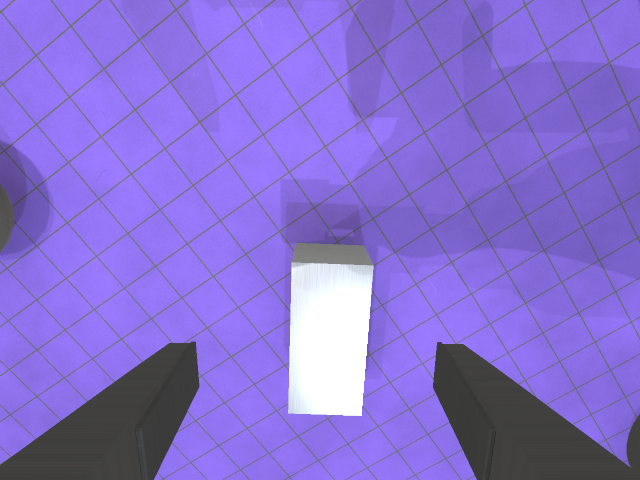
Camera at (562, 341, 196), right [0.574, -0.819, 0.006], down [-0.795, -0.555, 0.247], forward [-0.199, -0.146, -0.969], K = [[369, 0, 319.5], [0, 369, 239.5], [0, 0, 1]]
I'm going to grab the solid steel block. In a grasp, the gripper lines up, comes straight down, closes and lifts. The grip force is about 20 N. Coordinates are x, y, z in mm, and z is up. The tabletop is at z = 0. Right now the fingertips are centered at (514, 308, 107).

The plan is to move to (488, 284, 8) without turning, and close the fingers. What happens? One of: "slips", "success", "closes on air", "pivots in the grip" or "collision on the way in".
success

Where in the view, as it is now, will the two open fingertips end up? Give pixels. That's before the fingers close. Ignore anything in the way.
(268, 318) and (384, 319)

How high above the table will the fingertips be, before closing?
8 mm

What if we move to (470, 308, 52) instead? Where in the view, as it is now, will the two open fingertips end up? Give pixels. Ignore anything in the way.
(185, 367) and (332, 367)

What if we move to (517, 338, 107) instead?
(104, 299) and (354, 300)

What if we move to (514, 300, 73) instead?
(245, 322) and (423, 323)

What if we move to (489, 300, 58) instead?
(220, 351) and (375, 352)

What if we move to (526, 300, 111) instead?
(243, 358) and (491, 359)

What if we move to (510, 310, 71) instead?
(219, 316) and (394, 316)

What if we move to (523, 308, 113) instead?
(206, 355) and (463, 356)
